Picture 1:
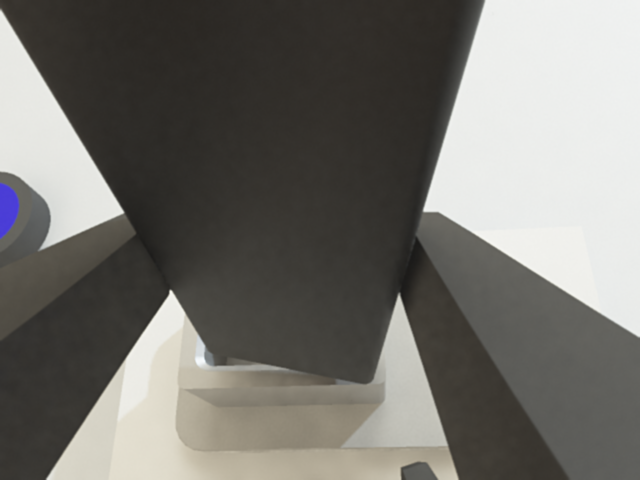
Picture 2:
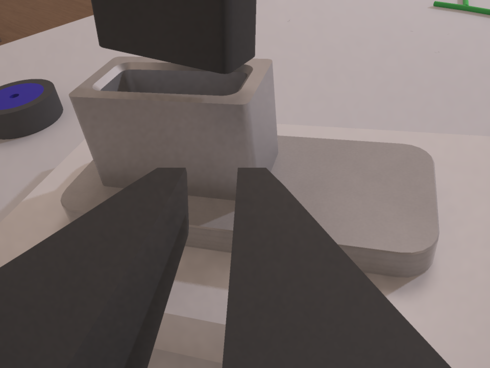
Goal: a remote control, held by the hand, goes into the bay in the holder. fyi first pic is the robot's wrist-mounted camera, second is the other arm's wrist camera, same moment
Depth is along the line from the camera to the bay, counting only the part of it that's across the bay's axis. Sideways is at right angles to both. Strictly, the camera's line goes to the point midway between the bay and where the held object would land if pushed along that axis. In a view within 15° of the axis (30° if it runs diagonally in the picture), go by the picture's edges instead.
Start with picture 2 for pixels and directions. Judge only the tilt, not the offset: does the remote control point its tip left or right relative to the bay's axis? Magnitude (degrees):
7° left
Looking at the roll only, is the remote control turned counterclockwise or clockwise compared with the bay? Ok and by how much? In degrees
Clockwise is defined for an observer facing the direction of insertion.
12° clockwise
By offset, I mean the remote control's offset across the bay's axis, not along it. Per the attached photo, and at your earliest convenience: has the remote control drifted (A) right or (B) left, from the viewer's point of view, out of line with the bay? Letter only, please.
A
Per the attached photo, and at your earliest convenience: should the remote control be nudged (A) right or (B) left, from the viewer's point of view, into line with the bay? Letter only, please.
B
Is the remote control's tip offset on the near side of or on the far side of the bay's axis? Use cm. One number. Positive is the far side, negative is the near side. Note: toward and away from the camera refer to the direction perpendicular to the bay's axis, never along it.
-0.64
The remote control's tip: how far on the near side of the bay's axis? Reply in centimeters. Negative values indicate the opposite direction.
+0.64
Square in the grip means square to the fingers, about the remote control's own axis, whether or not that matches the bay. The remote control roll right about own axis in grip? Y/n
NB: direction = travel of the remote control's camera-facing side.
no
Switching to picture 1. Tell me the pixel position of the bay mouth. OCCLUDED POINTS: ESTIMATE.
[281, 331]
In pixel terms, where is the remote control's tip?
[294, 337]
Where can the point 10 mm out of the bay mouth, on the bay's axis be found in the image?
[274, 321]
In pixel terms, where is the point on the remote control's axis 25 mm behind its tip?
[288, 299]
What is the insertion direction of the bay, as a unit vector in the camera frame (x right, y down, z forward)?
[0.10, 0.43, 0.90]
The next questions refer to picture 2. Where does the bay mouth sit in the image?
[172, 77]
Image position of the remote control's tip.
[175, 50]
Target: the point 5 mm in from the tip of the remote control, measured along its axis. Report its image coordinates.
[174, 32]
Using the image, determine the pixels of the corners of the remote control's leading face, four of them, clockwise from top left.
[95, 46], [133, 31], [258, 55], [228, 75]
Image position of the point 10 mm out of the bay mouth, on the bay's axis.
[165, 44]
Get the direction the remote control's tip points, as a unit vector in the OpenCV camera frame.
[-0.01, 0.81, 0.59]
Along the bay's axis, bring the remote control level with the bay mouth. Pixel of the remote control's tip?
[182, 84]
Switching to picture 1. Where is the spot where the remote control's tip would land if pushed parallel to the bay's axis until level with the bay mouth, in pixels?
[299, 347]
